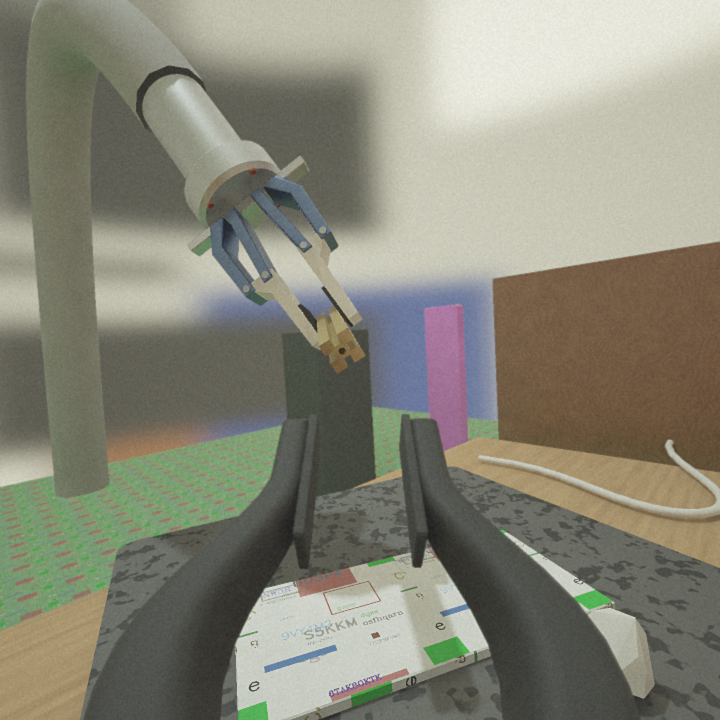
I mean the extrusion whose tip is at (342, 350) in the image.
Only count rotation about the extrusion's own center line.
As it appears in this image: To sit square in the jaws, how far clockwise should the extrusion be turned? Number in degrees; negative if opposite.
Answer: -4
